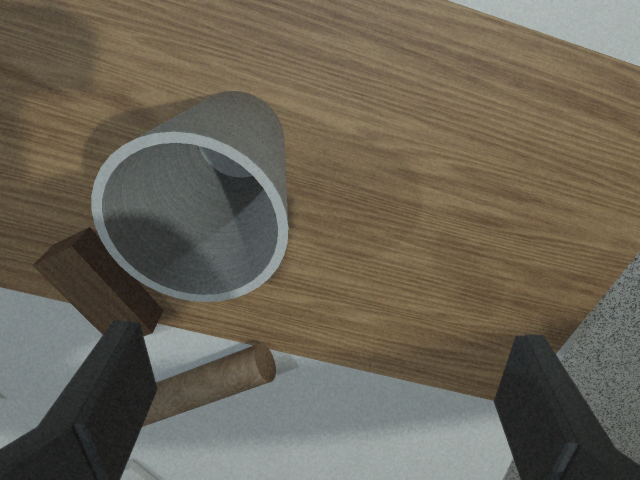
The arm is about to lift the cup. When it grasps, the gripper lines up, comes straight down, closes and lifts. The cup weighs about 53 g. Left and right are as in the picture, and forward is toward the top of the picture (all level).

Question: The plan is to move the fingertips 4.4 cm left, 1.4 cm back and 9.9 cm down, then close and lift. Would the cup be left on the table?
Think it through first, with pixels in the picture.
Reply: Open fingertips: (135, 206) and (323, 211)
Their height above the table: 4.8 cm
Way in: clear.
The fingers overlap it by 4.0 cm from their tips.
Width at the pads: 6.2 cm
Once gripped, the pads press on it about 5° from head-on.
Weight: about 53 g
Center of mass: (220, 172), 1.6 cm horizontally from the middle of where it's gripped
The pads can hold that.
Answer: No

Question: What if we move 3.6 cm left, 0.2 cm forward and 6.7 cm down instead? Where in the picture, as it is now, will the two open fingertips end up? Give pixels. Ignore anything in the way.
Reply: (114, 209) and (343, 216)

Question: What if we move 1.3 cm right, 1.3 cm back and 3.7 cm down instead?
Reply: (238, 299) and (499, 308)
